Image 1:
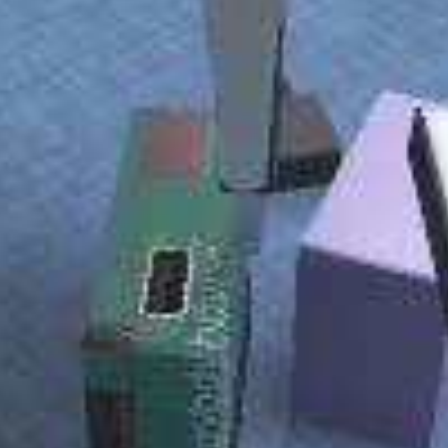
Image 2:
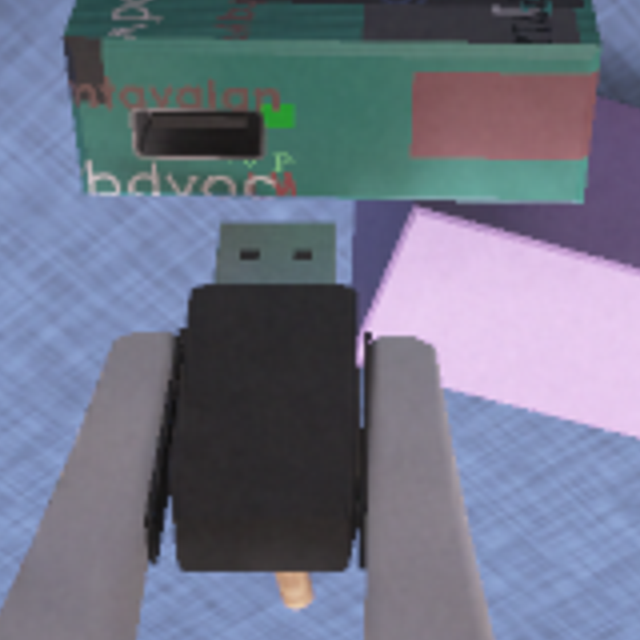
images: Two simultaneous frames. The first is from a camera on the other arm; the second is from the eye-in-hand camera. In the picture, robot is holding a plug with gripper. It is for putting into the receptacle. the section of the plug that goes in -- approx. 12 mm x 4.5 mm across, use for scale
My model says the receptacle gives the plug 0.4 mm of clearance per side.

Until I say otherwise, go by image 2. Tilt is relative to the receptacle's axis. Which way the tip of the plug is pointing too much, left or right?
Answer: It points too much to the left.
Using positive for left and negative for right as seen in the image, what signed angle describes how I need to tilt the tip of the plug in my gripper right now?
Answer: -2°
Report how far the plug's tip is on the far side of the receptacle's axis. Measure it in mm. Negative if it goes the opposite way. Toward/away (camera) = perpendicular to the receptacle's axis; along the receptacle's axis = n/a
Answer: +8.9
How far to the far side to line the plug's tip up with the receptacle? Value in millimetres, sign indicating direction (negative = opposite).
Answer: -8.9
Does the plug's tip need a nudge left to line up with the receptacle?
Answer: Yes
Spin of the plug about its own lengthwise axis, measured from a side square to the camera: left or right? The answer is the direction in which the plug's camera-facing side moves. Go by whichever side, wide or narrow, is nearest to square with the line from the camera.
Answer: Left
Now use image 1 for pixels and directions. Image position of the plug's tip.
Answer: (248, 227)
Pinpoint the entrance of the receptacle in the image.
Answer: (167, 280)
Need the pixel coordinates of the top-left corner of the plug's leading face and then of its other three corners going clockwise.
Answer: (235, 199), (267, 200), (261, 256), (228, 254)
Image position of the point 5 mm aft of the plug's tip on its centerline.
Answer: (248, 199)
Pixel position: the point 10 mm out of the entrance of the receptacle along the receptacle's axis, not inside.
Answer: (165, 226)
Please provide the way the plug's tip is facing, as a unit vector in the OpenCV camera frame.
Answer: [0.06, 0.82, 0.57]
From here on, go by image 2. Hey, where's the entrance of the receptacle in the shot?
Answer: (198, 134)
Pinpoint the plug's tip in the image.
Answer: (278, 238)
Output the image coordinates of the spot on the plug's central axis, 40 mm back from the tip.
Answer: (263, 527)
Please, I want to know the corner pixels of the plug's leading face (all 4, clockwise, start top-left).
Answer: (219, 221), (336, 221), (336, 256), (221, 256)
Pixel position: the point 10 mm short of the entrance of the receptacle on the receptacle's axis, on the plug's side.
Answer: (187, 189)
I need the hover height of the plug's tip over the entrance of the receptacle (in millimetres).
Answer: 3.4 mm
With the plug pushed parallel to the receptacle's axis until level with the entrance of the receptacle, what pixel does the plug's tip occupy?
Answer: (280, 220)
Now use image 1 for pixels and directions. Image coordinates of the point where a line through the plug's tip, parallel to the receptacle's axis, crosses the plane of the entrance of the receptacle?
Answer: (247, 245)
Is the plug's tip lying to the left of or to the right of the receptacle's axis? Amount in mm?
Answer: Right, 11.1 mm
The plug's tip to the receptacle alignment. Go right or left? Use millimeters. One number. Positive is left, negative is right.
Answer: +11.1
